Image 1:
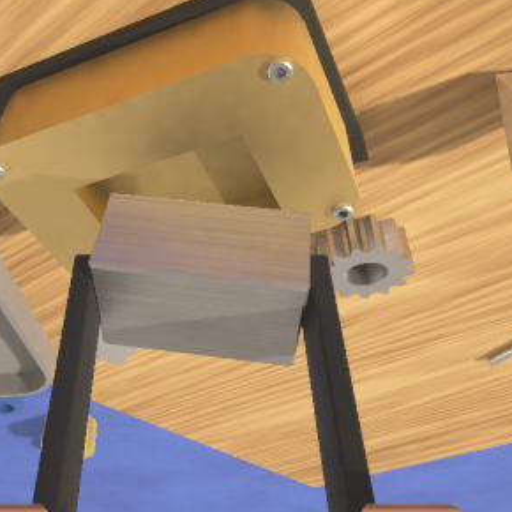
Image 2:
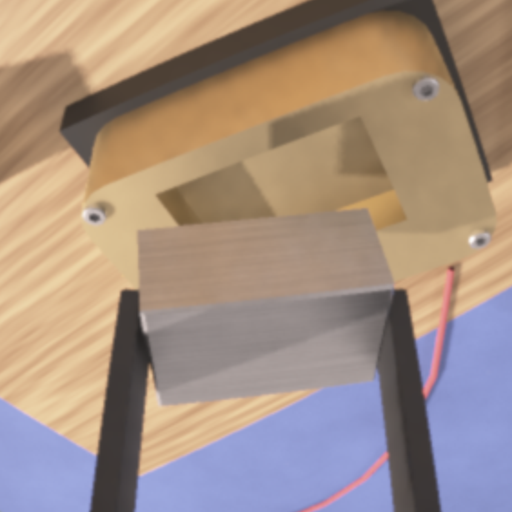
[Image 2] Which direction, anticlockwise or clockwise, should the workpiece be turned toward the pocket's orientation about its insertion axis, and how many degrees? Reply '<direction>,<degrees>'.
anticlockwise,25

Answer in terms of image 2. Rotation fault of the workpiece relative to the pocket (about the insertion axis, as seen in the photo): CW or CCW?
CW

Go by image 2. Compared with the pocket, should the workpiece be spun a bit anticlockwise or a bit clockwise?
anticlockwise

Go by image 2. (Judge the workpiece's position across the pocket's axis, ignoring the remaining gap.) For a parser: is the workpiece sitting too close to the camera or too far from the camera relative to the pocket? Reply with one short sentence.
It is too far from the camera.

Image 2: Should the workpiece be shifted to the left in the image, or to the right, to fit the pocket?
It should be shifted to the right.

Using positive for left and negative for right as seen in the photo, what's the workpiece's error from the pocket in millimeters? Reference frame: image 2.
+7.3 mm

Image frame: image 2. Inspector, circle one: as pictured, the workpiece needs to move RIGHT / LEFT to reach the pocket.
Right

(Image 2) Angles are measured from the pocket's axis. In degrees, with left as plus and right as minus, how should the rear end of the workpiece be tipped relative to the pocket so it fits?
+6°

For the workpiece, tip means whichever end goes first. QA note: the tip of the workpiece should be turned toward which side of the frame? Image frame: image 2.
Right
